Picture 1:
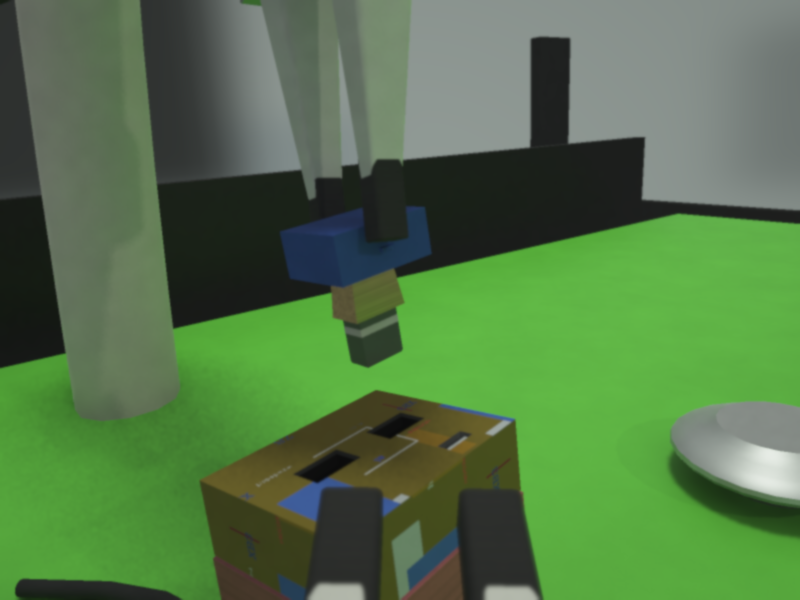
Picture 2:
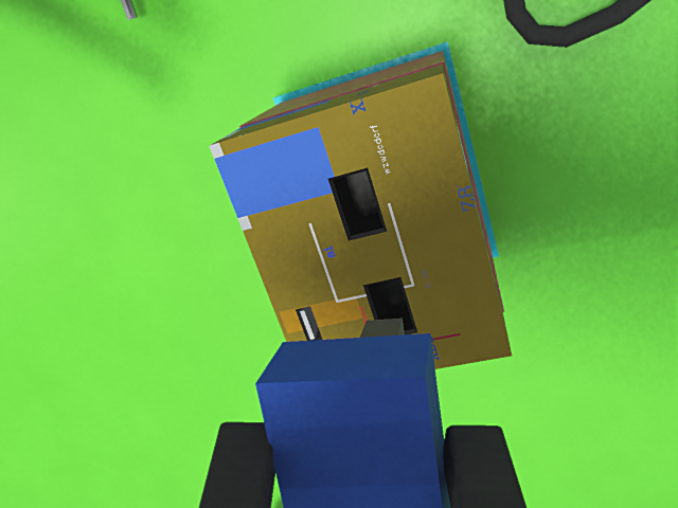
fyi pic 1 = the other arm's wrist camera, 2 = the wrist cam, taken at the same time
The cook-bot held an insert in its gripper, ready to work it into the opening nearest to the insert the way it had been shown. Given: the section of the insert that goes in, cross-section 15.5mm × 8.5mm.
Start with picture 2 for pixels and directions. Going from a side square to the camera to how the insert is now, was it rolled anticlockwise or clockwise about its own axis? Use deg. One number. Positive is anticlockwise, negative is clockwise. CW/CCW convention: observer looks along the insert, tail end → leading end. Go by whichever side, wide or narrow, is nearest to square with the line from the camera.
+21

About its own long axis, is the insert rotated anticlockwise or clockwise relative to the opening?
clockwise

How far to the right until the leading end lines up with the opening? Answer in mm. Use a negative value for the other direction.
-1

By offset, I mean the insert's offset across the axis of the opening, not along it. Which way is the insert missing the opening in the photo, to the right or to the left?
It's missing it to the right.

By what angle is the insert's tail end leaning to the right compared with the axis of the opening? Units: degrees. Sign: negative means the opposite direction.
-3

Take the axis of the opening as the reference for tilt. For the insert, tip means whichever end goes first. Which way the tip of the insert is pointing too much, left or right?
It points too much to the right.

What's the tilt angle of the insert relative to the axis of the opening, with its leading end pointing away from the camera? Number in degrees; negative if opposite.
+4

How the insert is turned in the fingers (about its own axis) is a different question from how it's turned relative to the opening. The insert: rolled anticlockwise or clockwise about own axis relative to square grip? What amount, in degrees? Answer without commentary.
anticlockwise, 10 degrees

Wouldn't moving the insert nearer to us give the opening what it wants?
No

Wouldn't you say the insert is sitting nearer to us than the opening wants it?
Yes
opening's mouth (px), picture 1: (395, 425)
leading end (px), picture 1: (377, 357)
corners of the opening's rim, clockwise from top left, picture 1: (369, 431), (400, 413), (421, 418), (390, 437)
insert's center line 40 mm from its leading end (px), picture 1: (355, 238)
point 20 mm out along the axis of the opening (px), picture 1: (388, 368)
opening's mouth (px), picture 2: (390, 309)
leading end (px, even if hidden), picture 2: (389, 347)
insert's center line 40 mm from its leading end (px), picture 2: (360, 453)
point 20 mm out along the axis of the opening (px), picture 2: (384, 347)
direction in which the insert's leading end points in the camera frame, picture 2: [0.20, -0.31, 0.93]
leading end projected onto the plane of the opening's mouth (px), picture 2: (396, 300)
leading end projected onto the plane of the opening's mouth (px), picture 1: (386, 426)
